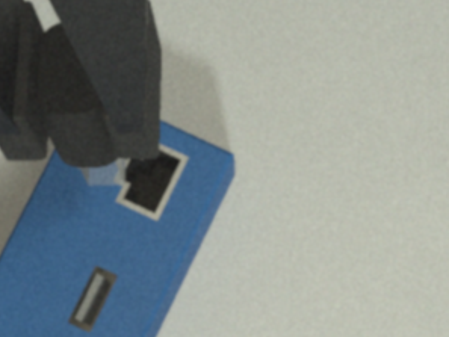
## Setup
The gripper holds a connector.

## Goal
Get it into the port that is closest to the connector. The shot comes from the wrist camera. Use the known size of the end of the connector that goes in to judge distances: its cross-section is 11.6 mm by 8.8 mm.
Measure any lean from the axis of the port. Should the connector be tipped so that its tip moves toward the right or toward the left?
Its tip should move toward the left.
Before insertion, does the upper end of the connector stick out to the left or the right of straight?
left
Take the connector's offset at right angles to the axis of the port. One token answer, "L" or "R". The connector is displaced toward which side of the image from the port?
L
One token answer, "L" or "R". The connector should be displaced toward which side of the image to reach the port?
R
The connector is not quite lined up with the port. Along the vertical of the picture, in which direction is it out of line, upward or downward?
Upward
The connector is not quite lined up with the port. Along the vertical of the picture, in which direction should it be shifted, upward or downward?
Downward
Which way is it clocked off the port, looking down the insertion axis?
Counterclockwise
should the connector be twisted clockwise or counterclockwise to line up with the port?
clockwise
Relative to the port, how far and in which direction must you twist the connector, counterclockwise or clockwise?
Twist it 26° clockwise.
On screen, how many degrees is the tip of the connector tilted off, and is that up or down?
11°, down
